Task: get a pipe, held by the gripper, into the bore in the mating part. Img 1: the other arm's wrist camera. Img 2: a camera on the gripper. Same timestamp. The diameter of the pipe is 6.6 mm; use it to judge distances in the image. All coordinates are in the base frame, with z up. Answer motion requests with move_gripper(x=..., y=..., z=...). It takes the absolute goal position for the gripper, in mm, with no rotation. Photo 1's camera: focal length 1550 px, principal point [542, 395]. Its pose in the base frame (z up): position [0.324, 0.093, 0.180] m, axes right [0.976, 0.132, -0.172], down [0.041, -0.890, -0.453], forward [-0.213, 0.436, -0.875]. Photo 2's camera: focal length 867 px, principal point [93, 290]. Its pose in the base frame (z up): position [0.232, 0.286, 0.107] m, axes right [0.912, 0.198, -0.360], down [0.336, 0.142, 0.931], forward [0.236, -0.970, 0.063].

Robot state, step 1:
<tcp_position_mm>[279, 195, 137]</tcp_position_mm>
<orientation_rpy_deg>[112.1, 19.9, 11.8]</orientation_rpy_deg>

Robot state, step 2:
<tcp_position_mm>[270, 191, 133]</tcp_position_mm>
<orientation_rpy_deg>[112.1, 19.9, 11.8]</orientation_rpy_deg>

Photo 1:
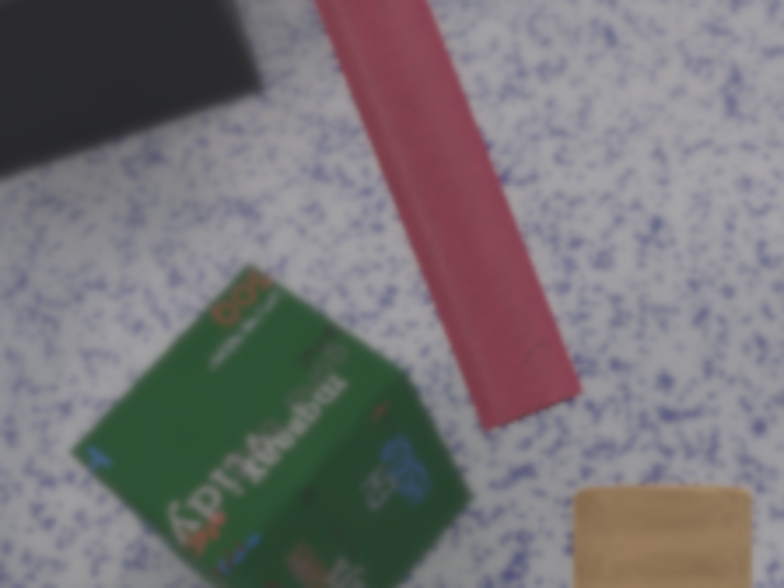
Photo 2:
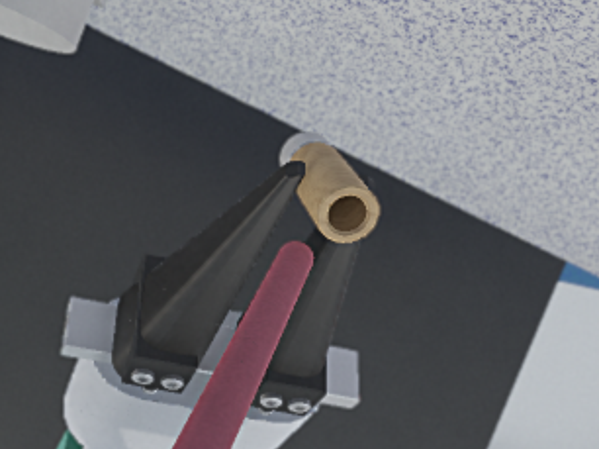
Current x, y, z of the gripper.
[270, 191, 133]

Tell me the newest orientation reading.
[112.1, 19.9, 11.8]
